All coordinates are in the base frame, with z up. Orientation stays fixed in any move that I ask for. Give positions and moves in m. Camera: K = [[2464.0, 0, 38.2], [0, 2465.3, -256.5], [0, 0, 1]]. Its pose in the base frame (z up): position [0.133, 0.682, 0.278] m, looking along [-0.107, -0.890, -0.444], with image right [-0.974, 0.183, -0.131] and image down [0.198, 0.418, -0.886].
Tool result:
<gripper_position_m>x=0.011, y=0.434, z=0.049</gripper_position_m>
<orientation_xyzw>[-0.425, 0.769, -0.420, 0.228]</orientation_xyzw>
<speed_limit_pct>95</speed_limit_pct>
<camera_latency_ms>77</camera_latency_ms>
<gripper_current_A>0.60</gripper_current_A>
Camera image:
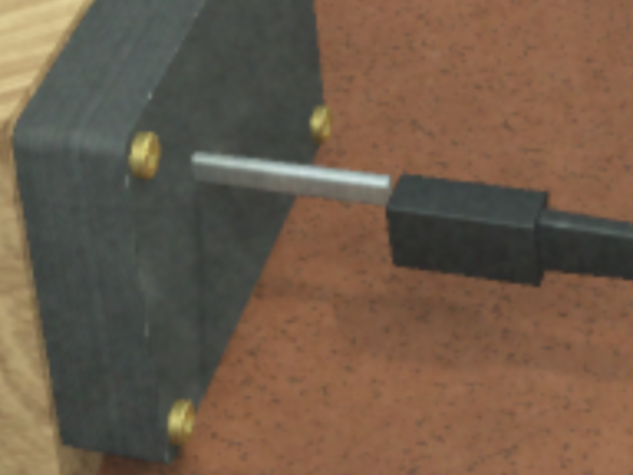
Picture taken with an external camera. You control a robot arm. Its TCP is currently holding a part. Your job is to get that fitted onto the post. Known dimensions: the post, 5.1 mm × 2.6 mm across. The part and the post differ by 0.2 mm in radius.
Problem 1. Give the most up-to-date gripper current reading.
0.60 A
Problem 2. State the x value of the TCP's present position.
0.011
